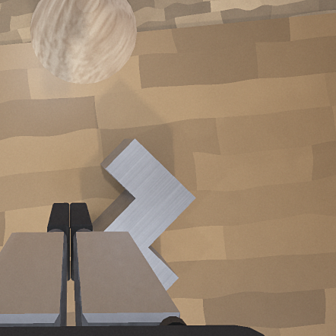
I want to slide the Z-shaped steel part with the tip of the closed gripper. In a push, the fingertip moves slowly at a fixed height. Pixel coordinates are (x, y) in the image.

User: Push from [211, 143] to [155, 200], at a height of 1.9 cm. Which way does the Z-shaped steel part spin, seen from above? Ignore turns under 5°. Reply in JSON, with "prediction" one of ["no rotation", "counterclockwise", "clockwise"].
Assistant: {"prediction": "no rotation"}
